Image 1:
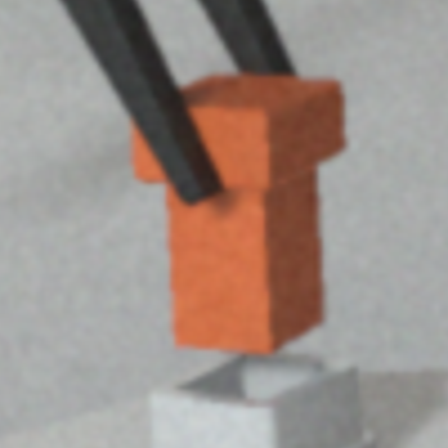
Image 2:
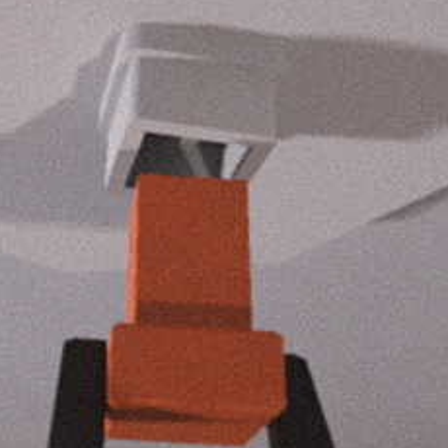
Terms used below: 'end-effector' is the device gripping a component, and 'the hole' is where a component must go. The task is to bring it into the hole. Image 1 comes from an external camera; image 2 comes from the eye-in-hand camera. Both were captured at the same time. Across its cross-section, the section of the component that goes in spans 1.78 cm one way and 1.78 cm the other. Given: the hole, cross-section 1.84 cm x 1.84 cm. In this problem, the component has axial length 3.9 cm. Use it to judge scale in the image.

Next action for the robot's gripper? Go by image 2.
Roll the component 7° clockwise, as seen from its back end. Then push it straight in.
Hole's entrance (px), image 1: (253, 377)
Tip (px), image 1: (250, 335)
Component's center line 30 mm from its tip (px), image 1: (240, 150)
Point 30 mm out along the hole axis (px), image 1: (239, 192)
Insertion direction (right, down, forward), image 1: [0.07, 1.00, 0.03]
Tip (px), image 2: (184, 201)
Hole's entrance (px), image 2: (185, 168)
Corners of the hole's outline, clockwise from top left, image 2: (145, 131), (253, 146), (219, 200), (123, 187)
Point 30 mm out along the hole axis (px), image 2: (181, 327)
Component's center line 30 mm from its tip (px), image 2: (184, 368)
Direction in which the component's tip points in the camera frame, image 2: [0.05, -0.93, 0.37]
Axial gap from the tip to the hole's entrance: 6.8 mm
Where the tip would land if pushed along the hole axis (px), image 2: (185, 168)
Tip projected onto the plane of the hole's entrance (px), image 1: (254, 377)
